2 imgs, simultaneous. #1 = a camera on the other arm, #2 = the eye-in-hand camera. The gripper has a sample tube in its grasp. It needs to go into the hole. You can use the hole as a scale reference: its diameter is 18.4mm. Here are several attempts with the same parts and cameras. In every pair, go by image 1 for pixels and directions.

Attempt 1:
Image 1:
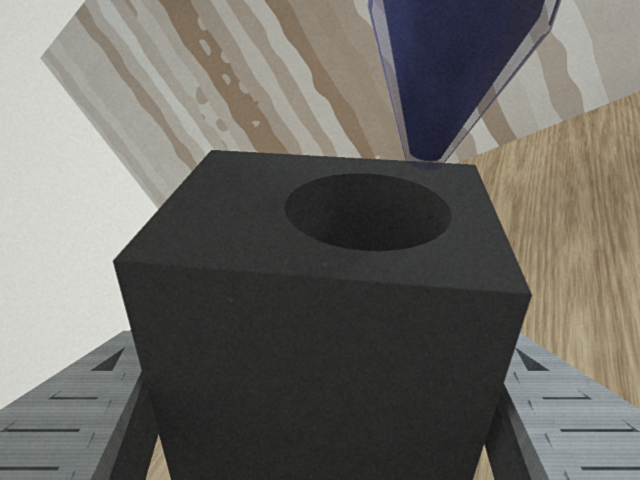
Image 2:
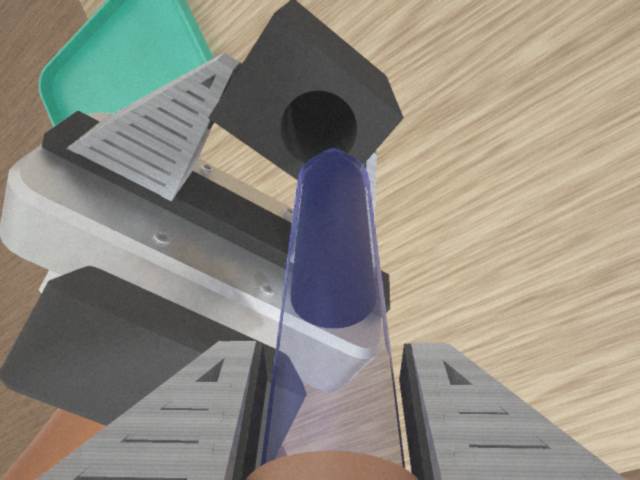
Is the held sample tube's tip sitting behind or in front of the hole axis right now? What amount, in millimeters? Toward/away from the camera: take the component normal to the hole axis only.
in front, 1 mm
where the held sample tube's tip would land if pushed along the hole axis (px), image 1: (416, 214)
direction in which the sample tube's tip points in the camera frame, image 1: [-0.07, 0.81, 0.59]

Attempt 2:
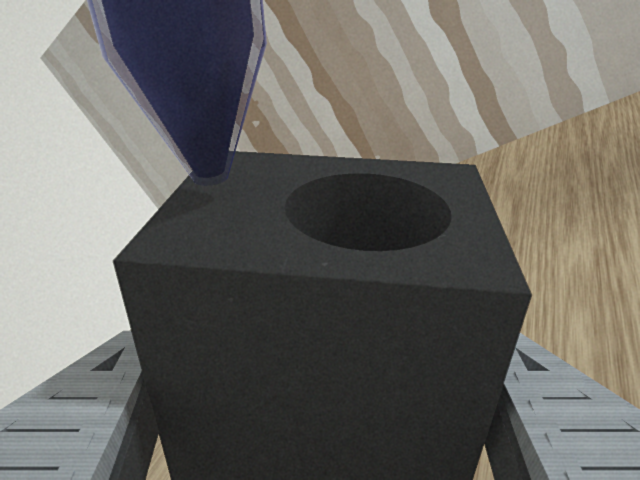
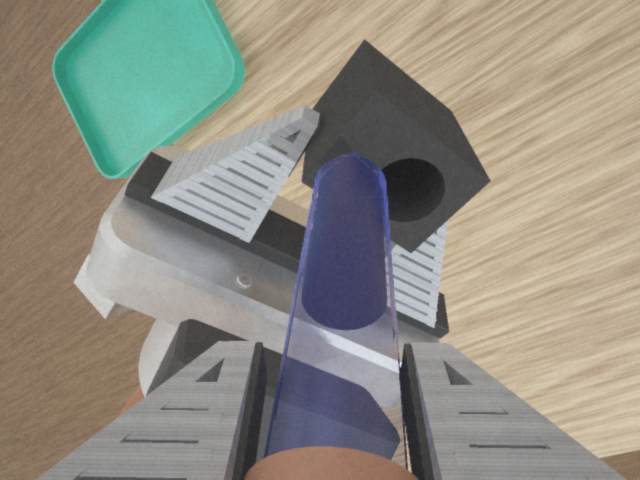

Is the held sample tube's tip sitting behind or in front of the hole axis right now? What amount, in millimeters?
behind, 3 mm
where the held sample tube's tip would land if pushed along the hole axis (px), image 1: (213, 198)
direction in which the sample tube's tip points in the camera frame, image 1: [0.04, 0.84, 0.54]

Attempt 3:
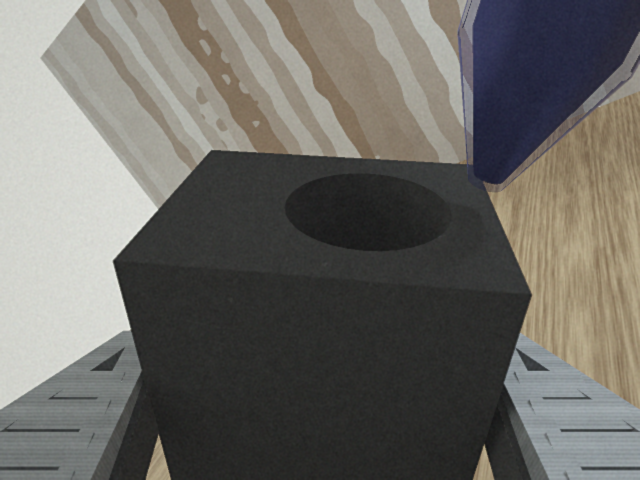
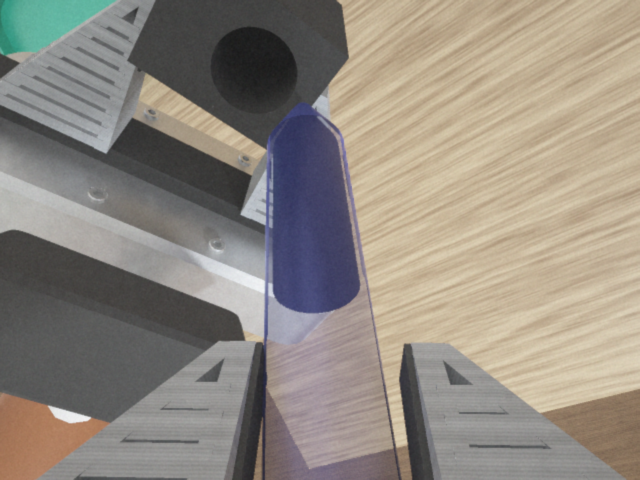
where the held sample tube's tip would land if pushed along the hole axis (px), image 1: (479, 211)
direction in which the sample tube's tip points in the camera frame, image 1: [-0.15, 0.79, 0.60]

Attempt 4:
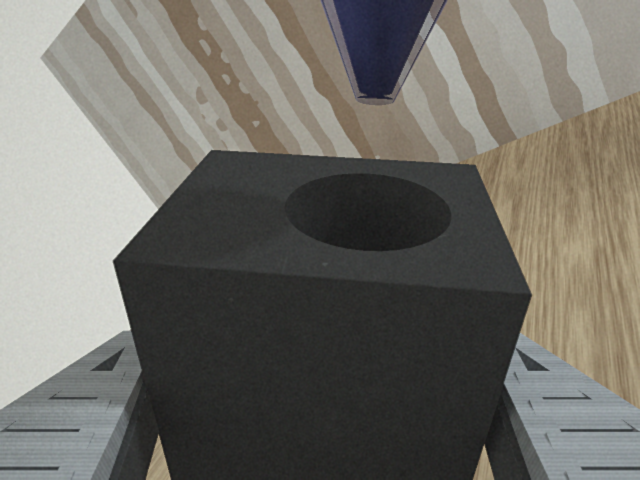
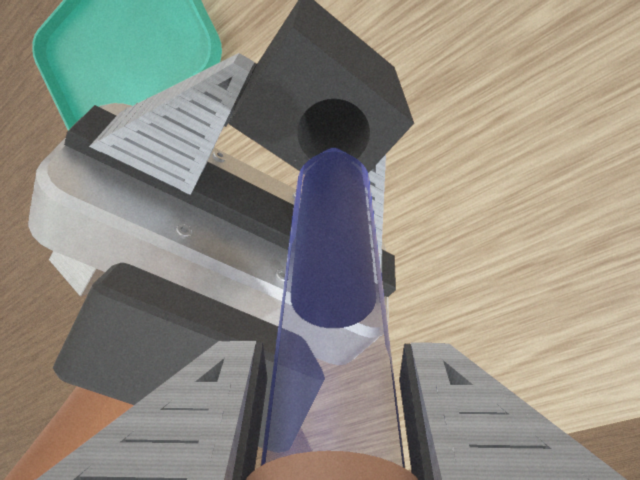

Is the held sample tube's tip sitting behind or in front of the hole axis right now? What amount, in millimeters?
0 mm
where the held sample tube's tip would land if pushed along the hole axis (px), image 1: (367, 206)
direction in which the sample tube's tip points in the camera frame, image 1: [-0.01, 0.85, 0.52]

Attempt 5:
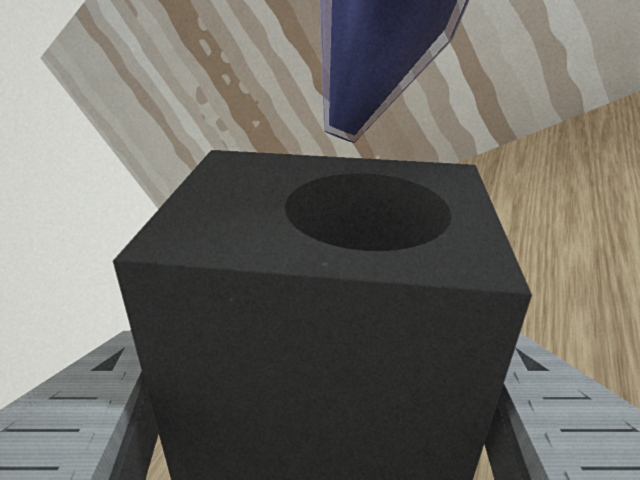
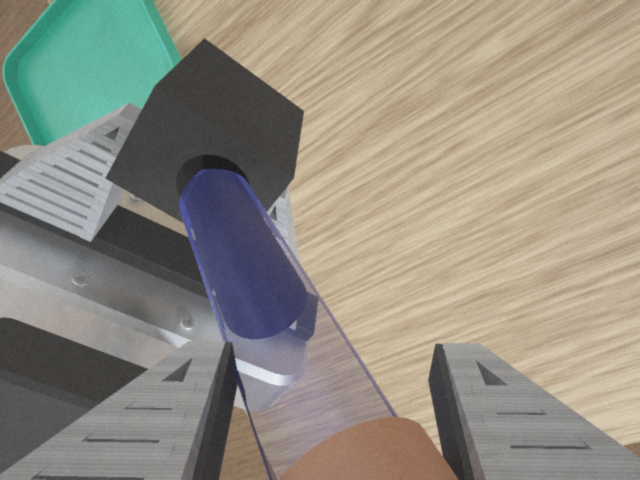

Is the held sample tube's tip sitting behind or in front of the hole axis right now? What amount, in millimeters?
behind, 5 mm
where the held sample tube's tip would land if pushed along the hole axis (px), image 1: (337, 184)
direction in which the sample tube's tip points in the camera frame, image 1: [-0.35, 0.89, 0.28]

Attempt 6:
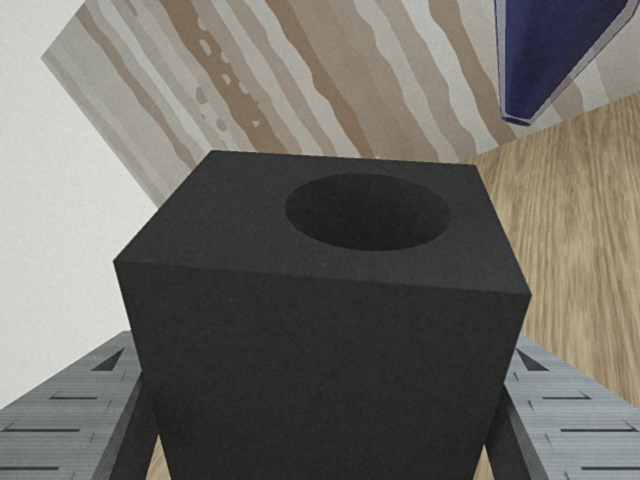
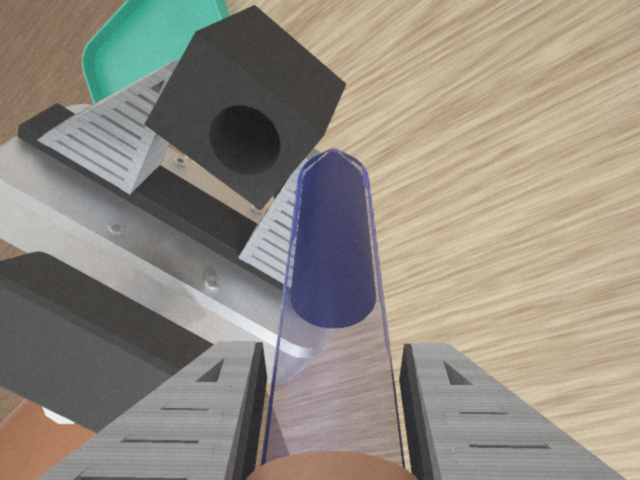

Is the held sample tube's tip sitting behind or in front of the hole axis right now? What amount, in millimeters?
behind, 18 mm
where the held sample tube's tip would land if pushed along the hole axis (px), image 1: (505, 165)
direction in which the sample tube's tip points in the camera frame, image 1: [-0.16, 0.85, 0.50]
